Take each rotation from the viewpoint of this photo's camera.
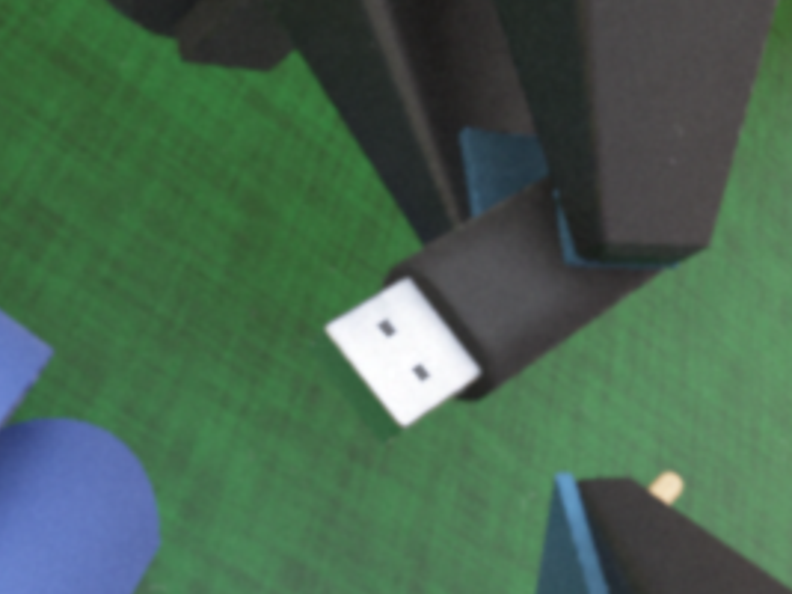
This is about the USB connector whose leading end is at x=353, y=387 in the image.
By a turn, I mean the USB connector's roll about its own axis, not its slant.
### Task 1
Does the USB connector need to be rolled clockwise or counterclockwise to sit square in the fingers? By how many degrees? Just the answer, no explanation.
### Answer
16° clockwise
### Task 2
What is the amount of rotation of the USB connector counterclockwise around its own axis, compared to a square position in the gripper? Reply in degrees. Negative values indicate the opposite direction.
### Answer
16
